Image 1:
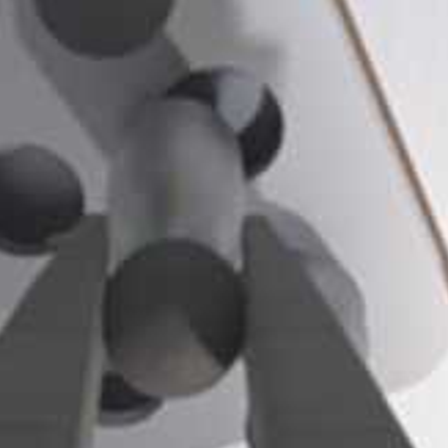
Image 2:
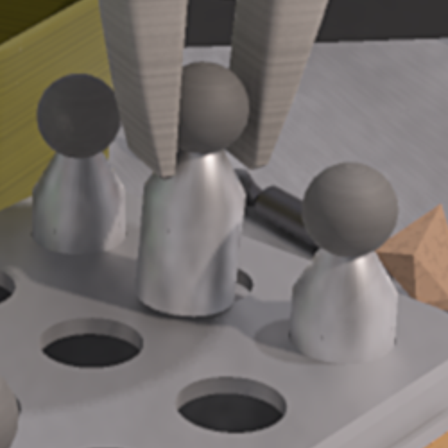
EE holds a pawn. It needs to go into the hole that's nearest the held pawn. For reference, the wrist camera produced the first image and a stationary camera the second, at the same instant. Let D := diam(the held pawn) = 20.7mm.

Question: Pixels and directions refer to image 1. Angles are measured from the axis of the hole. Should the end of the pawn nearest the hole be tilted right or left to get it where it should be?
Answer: right

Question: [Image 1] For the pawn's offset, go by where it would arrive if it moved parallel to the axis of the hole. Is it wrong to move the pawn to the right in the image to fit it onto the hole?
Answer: No

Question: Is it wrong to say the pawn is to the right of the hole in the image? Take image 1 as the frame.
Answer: Yes

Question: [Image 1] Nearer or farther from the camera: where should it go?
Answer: nearer
